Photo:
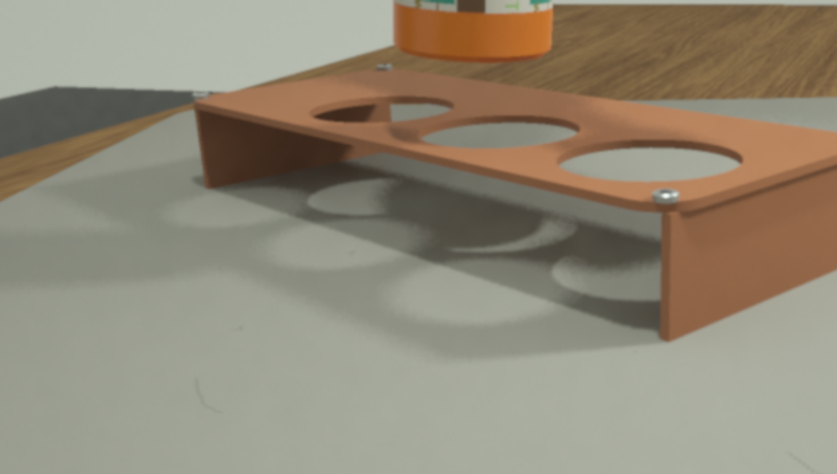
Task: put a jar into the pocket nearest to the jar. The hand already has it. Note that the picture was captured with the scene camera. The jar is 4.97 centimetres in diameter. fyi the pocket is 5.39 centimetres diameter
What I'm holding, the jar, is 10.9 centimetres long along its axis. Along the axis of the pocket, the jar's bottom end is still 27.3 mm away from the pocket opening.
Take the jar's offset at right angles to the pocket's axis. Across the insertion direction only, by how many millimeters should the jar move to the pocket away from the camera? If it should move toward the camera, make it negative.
+7.2 mm
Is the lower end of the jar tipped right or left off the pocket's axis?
Left
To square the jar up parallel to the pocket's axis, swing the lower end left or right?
Right
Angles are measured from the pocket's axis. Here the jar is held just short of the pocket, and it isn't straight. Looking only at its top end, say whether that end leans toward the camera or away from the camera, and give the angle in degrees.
Toward the camera, 2°
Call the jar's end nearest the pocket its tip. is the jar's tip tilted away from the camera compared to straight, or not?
yes
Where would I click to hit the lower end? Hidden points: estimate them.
[472, 50]
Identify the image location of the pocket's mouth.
[499, 130]
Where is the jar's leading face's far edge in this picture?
[472, 39]
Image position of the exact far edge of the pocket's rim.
[497, 115]
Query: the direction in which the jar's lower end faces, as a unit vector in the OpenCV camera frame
[-0.04, 0.92, 0.39]
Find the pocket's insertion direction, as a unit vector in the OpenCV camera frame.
[0.03, 0.93, 0.36]
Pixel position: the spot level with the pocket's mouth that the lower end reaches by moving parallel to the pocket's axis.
[476, 136]
